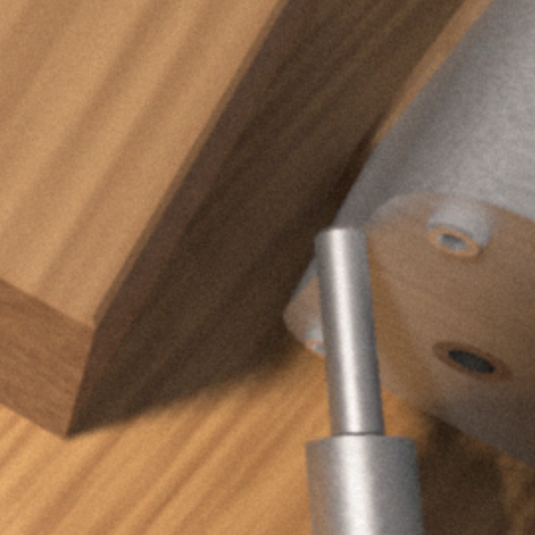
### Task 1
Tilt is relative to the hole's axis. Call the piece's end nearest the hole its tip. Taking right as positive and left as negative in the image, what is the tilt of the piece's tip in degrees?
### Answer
-30°
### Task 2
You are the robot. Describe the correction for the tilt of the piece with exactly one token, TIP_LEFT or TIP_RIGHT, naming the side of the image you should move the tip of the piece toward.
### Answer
TIP_RIGHT
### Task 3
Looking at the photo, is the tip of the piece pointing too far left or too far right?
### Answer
It's pointing too far left.
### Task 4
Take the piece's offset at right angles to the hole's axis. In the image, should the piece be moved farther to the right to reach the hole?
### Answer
Yes
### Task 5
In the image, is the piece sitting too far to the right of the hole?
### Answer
No
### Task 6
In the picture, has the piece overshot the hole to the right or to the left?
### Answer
It has overshot to the left.
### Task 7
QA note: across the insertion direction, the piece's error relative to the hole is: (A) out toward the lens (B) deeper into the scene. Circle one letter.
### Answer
A
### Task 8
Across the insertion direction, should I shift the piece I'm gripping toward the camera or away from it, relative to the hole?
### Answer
I should shift it away from the camera.
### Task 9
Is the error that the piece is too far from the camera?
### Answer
No
